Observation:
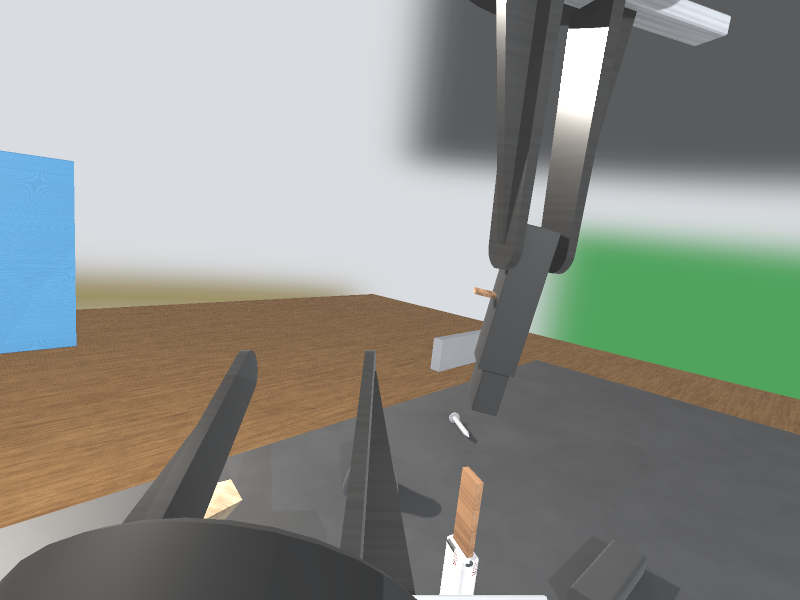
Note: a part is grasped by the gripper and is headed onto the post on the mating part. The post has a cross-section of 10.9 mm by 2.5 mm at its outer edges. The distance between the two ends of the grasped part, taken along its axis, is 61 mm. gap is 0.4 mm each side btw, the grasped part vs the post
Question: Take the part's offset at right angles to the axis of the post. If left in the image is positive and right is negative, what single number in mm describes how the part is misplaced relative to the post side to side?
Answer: +0.6 mm

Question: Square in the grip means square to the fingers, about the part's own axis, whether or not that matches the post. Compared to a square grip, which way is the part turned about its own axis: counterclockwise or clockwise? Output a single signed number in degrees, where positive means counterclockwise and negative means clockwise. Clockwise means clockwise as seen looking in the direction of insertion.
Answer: -23

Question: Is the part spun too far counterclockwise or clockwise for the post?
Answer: Clockwise

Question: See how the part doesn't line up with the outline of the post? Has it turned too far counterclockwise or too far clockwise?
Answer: clockwise

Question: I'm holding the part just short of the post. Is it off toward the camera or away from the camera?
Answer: It's off away from the camera.

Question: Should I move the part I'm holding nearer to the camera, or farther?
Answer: I should move it nearer.

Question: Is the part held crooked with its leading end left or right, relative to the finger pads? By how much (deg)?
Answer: Left, 5 degrees

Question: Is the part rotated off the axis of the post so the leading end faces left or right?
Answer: Left

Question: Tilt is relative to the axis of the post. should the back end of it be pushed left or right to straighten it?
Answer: left

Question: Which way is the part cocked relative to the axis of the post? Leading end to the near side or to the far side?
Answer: Far side

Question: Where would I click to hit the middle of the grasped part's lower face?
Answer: (481, 401)

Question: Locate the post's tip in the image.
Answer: (472, 475)

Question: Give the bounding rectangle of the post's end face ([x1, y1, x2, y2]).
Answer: [462, 466, 484, 484]

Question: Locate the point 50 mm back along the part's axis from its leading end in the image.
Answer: (525, 261)

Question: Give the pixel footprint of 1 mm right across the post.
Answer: 3.0

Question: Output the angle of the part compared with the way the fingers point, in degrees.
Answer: 9 degrees

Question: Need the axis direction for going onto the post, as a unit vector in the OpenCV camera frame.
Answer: [-0.10, 0.98, 0.17]

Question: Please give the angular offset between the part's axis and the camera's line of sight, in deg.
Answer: 67 degrees

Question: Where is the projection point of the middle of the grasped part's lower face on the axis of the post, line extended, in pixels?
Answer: (482, 407)

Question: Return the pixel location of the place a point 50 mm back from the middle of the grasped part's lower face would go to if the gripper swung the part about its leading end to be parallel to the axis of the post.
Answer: (501, 256)

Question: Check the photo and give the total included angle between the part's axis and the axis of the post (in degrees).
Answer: 9 degrees
